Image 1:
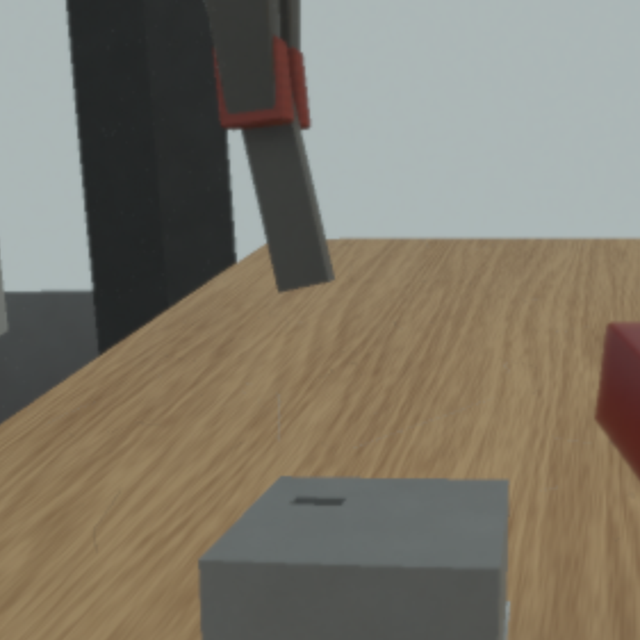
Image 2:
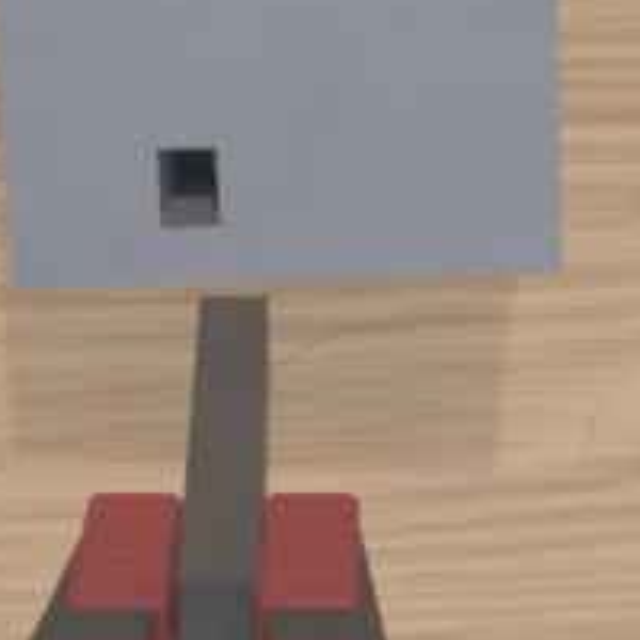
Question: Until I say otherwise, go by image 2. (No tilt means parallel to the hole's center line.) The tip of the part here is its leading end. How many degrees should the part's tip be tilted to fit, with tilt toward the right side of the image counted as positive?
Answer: 3.0°
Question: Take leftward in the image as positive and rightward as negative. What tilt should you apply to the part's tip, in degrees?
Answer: -3.0°
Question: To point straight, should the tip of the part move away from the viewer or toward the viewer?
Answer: away
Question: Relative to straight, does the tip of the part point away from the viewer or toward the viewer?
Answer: toward
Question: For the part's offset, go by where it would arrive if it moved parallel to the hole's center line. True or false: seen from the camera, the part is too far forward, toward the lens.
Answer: True
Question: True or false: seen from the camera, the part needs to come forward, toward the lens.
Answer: False
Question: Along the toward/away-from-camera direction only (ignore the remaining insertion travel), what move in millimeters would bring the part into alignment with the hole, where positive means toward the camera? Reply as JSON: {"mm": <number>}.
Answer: {"mm": -2.0}
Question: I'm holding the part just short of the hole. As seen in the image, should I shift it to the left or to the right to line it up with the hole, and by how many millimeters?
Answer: To the left, 8.0 mm
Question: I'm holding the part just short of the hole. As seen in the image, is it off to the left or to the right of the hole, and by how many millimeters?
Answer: To the right, 8.0 mm
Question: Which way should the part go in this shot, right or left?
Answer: It should go left.
